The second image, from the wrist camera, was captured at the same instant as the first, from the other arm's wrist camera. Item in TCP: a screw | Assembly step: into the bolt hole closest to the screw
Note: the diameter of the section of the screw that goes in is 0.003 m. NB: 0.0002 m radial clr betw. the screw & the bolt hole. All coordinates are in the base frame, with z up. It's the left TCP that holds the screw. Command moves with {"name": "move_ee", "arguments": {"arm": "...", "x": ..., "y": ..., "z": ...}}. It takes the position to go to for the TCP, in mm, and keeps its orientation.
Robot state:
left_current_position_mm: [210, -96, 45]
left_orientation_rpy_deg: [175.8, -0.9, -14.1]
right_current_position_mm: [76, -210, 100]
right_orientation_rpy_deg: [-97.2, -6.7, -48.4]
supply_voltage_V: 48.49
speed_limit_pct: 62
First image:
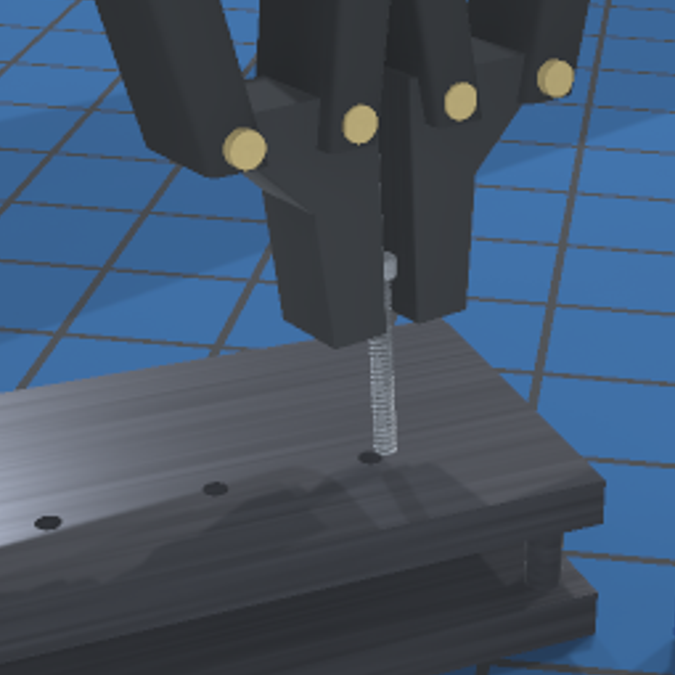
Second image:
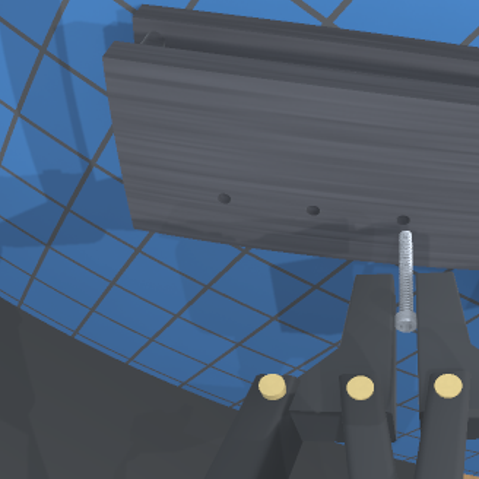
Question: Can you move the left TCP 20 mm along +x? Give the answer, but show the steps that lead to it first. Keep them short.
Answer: Now at [210, -96, 45]
Move by [20, 0, 0]
x: 210 + 20 = 230
y: -96 + 0 = -96
z: 45 + 0 = 45
Answer: {"name": "move_ee", "arguments": {"arm": "left", "x": 230, "y": -96, "z": 45}}

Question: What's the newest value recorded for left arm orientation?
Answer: [175.8, -0.9, -14.1]

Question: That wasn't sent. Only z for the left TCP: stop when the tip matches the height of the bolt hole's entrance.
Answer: {"name": "move_ee", "arguments": {"arm": "left", "x": 210, "y": -96, "z": 43}}
